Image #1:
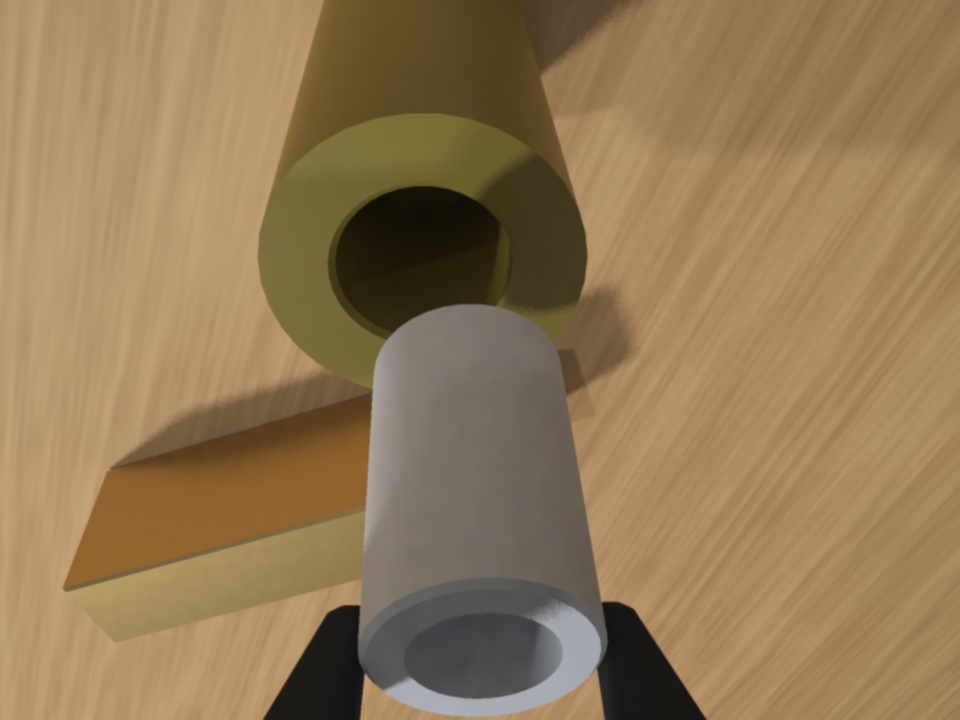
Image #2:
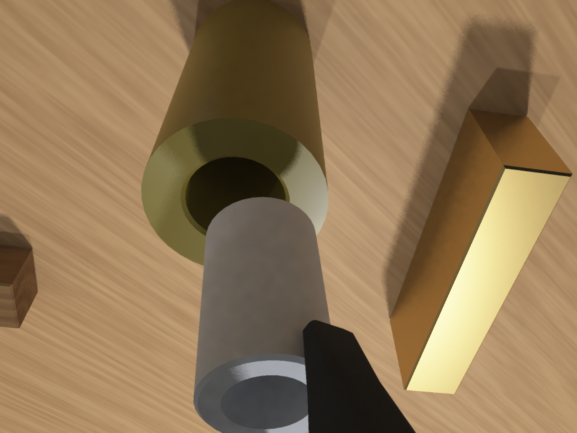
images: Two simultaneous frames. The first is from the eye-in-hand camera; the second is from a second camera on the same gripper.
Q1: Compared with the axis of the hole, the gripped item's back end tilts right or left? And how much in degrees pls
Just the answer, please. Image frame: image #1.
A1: 0°

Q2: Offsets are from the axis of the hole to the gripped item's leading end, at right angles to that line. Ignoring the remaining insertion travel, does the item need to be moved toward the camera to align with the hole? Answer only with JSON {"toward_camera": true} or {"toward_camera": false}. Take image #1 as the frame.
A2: {"toward_camera": true}

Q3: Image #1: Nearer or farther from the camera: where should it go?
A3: nearer

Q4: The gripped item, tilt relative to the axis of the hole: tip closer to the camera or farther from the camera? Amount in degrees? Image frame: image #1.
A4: 4° closer

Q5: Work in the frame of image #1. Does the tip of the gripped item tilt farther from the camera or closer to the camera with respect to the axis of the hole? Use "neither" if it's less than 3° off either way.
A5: Closer
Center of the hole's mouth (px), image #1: x=424, y=269
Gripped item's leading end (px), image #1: x=467, y=378
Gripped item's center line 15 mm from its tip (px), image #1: x=475, y=513
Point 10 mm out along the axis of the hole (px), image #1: x=425, y=331
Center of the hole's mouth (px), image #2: x=235, y=202
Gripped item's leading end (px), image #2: x=261, y=241
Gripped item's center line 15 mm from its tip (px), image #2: x=264, y=319
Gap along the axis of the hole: 12.3 mm
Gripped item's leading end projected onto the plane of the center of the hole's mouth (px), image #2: x=263, y=194
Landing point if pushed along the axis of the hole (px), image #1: x=462, y=299
